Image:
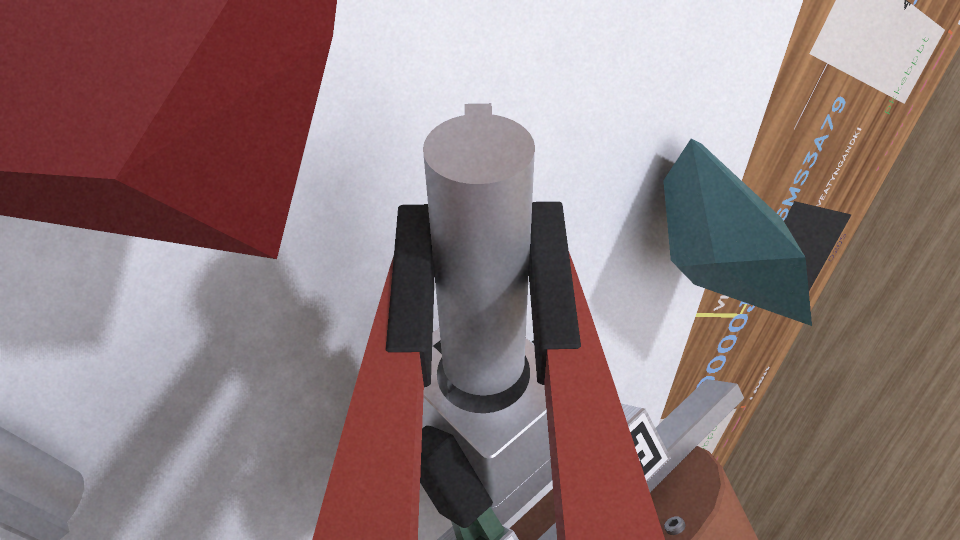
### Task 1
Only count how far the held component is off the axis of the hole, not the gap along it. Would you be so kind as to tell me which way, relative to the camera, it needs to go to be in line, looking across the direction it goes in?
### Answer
Toward the camera
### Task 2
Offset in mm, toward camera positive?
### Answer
-2.1 mm
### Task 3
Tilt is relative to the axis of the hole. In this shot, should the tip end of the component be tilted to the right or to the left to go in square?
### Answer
It should be tilted to the right.
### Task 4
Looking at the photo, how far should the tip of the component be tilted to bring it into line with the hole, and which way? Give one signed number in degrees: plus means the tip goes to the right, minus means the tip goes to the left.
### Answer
2°
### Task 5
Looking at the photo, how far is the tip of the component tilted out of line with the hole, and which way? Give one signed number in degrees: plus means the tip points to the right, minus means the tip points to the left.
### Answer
-2°
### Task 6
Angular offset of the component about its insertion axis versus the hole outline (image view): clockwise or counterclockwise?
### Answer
clockwise
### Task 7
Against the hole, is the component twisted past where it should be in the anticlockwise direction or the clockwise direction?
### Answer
clockwise
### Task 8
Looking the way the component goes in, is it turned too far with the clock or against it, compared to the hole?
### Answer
With it
